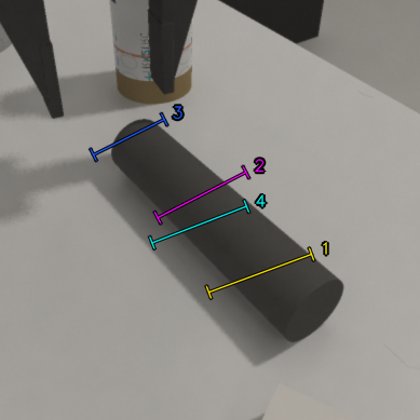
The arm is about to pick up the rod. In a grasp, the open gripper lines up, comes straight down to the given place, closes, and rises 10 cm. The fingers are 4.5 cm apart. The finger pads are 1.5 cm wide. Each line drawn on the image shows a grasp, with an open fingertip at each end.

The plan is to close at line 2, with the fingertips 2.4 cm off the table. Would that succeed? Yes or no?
No
